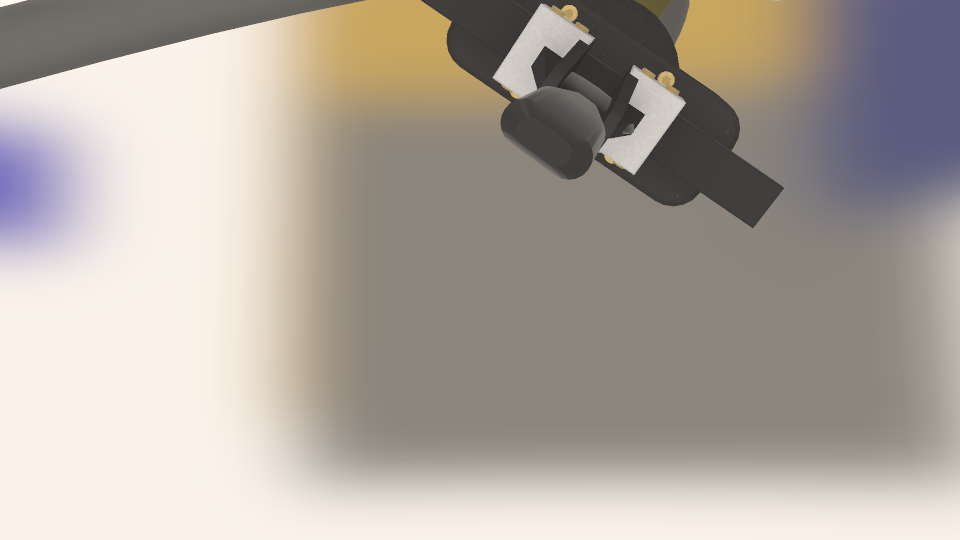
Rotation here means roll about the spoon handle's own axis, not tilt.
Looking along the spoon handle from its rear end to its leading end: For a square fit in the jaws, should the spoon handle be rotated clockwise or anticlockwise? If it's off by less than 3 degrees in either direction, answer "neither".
neither

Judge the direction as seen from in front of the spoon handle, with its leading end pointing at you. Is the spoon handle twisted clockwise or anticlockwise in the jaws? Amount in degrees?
Clockwise, 2 degrees
